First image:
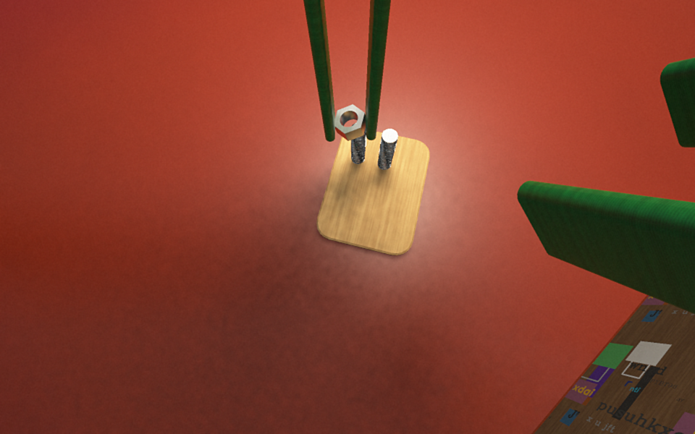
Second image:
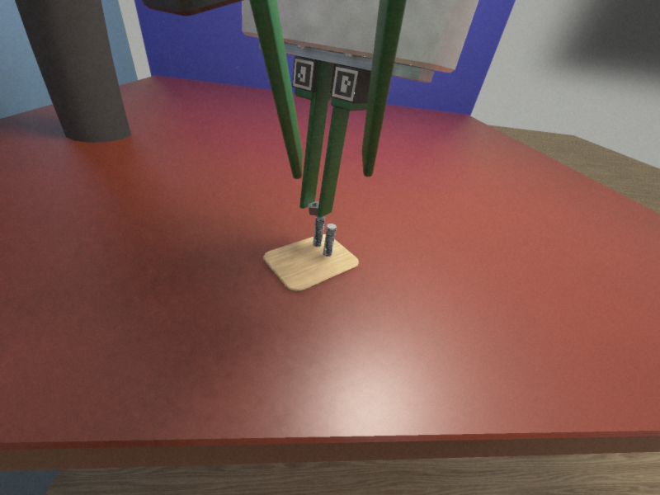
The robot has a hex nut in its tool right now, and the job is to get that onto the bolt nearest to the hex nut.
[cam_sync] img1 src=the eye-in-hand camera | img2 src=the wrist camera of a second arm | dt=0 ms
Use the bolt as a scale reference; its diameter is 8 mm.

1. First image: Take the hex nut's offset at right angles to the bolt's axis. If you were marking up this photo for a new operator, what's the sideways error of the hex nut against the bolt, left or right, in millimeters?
Left, 3 mm

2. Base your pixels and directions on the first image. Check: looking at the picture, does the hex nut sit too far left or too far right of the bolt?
Too far left

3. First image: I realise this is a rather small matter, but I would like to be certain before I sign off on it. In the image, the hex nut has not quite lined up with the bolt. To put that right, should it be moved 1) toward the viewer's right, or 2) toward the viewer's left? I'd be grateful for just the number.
1

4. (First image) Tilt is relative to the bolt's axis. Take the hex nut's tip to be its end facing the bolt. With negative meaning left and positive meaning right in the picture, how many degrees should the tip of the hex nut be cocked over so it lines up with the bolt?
-12°

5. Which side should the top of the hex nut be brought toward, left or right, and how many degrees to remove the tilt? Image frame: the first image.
Right, 12°

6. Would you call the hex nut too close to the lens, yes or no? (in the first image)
Yes

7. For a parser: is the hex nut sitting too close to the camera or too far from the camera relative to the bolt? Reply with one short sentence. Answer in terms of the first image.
It is too close to the camera.

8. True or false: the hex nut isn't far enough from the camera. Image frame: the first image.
True
